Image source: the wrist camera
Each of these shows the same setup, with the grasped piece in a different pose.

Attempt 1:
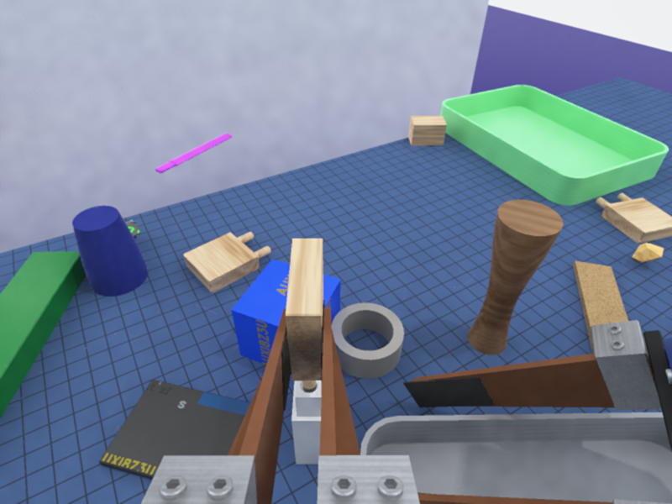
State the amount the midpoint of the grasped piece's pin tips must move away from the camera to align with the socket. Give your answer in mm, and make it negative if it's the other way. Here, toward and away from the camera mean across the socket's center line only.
2.2
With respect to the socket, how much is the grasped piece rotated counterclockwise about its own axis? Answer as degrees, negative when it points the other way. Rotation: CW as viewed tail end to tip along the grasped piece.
0
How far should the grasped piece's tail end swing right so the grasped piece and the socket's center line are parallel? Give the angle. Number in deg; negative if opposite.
0
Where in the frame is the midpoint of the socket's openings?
(310, 362)
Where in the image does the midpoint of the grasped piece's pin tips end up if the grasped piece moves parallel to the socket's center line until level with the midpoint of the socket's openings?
(310, 366)
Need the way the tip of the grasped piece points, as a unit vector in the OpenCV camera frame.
[0.00, 0.74, 0.67]
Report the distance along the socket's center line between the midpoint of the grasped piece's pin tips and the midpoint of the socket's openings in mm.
4.8 mm

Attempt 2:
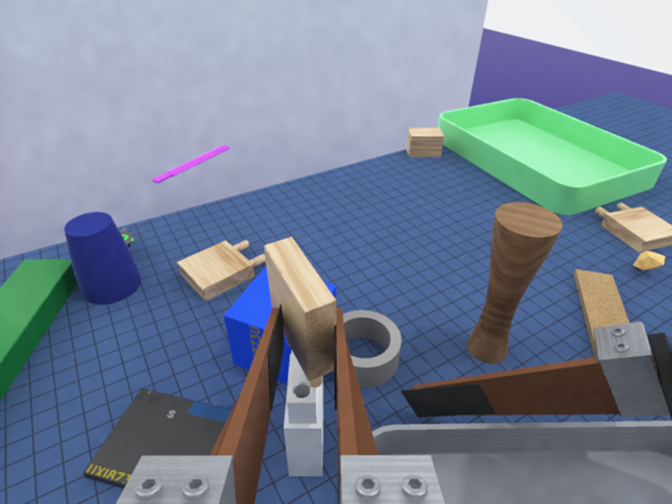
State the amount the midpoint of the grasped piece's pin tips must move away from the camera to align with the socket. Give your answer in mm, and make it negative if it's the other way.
-2.2
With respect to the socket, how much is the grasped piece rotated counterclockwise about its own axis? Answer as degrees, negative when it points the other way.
27
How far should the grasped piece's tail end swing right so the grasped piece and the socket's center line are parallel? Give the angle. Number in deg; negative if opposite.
1
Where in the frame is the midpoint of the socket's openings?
(303, 366)
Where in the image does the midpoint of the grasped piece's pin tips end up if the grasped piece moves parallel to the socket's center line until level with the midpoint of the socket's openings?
(303, 362)
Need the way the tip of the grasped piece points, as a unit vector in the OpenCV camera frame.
[0.00, 0.77, 0.64]
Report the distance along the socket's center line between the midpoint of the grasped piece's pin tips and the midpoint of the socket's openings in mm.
0.8 mm

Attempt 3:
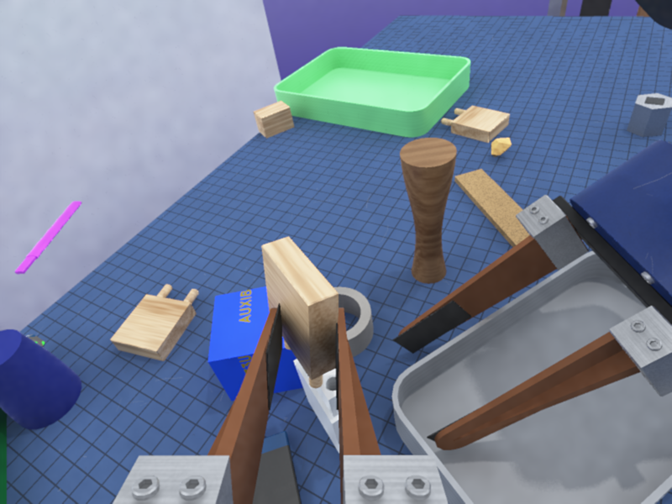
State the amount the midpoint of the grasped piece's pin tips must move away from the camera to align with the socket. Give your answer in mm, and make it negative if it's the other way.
2.5
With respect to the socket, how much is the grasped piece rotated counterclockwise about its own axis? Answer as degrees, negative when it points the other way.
1
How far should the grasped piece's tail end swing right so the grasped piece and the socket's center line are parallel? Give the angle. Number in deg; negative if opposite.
-10
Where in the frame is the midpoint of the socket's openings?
(320, 363)
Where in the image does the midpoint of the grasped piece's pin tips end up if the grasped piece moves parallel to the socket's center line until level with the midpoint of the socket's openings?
(306, 374)
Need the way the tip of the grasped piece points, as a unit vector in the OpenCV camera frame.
[0.00, 0.80, 0.60]
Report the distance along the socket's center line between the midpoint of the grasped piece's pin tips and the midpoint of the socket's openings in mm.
8.0 mm
